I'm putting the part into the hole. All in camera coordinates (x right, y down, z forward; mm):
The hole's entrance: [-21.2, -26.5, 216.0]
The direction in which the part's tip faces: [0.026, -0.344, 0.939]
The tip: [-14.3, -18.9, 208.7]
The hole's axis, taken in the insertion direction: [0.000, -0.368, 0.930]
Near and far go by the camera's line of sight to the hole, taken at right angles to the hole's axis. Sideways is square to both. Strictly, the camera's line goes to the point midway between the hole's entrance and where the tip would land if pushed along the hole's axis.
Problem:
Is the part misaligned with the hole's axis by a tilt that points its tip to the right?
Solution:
Yes
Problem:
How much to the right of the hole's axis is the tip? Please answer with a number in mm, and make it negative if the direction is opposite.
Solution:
+7.8
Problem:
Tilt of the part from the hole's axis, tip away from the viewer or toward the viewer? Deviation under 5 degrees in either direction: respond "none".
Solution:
none
